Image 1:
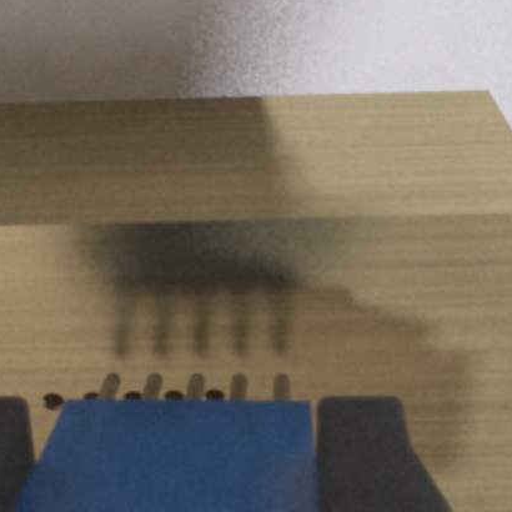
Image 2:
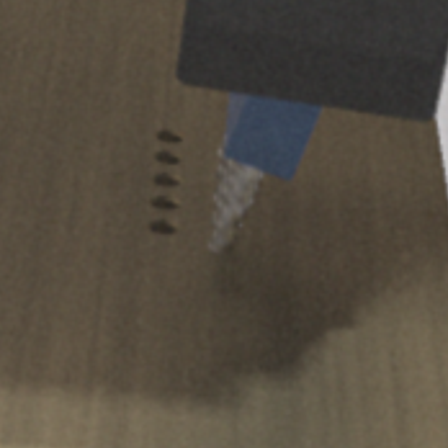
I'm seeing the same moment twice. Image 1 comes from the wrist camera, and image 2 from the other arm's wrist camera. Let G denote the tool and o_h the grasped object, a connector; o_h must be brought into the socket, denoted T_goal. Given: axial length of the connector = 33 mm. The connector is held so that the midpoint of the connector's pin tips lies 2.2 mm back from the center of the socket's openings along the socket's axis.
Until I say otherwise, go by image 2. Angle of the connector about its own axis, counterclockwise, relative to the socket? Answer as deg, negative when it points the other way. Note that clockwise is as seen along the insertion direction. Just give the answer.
-2
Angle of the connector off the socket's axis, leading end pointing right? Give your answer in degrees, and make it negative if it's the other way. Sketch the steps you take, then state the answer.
Leading end at [223, 200]
10 mm back along its center line: [264, 102]
If it were straight, that would be at [233, 95]
The difference has a component of 31.4 px right
At about 11.42 px/mm, that's 31.4 / 11.42 = 2.7 mm
Its back end leans asin(2.7 / 10) = 16° that way, so its leading end points left
=> -16
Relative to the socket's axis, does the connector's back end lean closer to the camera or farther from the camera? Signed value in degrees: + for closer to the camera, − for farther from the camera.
-1
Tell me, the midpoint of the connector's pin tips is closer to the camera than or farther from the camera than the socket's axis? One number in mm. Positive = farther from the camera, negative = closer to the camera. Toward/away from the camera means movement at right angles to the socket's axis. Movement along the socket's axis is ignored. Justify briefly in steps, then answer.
Image 2: leading end at [223, 200], socket at [167, 179]
Image 1: leading end at [197, 380], socket at [133, 399]
Let g be the gap along the axis, d the offset away from image 2's camera, and s the offset to the right in image 2
s ≈ 5.3 mm
In image 2 it looks -1.4 mm out along the axis: 0.91 g + 0.41 d - 0.01 s = -1.4
In image 1 it looks 7.0 mm across the axis (right is positive): -0.98 d - 0.22 s = 7.0
Solving: g = 2.3 mm, d = -8.3 mm
=> -8.3
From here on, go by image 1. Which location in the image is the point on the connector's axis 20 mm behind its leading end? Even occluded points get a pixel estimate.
[176, 490]
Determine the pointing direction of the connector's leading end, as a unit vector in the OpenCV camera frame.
[0.01, -0.13, 0.99]
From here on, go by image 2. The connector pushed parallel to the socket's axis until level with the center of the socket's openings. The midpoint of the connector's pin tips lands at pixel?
[221, 223]
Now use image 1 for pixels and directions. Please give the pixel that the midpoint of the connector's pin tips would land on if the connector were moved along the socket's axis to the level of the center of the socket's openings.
[198, 366]
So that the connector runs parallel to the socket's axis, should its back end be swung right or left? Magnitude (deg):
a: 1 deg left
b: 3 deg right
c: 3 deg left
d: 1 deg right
b
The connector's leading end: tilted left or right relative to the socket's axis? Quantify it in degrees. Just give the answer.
Right, 3 deg
